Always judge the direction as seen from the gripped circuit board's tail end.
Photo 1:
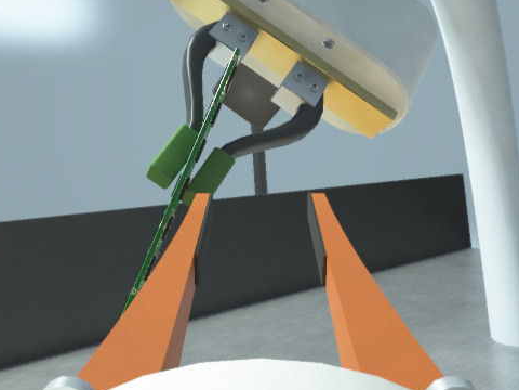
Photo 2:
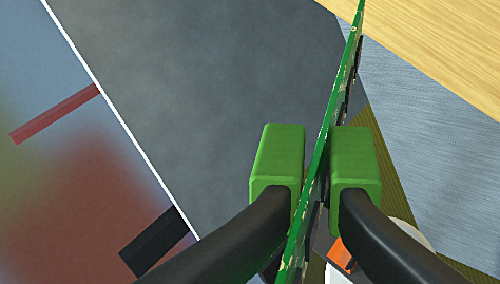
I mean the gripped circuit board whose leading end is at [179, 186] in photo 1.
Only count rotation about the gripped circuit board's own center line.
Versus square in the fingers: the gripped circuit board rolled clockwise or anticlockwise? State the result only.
Clockwise
